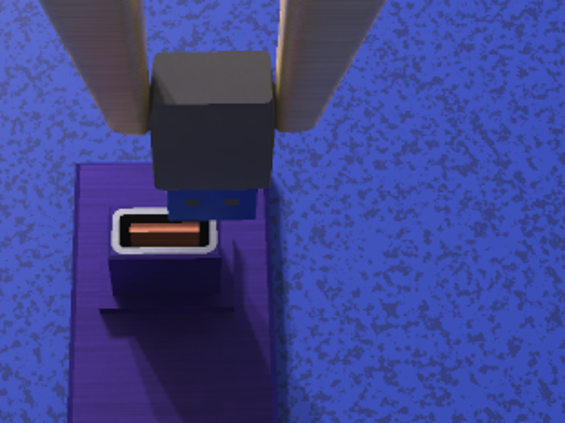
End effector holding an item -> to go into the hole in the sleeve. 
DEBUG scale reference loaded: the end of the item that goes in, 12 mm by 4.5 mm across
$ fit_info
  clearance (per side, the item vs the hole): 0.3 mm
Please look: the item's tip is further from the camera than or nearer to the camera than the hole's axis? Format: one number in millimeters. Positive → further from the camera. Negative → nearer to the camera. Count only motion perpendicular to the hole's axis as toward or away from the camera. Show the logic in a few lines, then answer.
Tip at [211, 206], hole at [164, 230]
Gap along the axis ≈ 4.0 mm
Pushed straight in, it lands at [211, 219]
Its miss has a component of 9.7 px further from the camera
Scale that way ≈ 6.41 px/mm
Offset = 9.7 / 6.41 = 1.5 mm
Answer: 1.5

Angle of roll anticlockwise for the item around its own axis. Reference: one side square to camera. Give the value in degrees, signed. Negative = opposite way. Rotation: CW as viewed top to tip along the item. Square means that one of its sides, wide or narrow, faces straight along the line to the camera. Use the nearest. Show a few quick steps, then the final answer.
Across its tip, its midline runs from [168, 207] to [255, 206]
Square to the camera, that would run from [168, 206] to [255, 206]
So it's rolled about 1° anticlockwise
Answer: 1
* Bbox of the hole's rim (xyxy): [118, 213, 209, 247]
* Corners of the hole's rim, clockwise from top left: [119, 214], [209, 213], [209, 246], [118, 247]
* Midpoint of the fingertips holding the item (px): [212, 114]
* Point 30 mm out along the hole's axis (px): [157, 121]
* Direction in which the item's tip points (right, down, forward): [0.01, 0.48, 0.88]
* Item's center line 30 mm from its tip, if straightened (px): [212, 91]
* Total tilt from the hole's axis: 0°
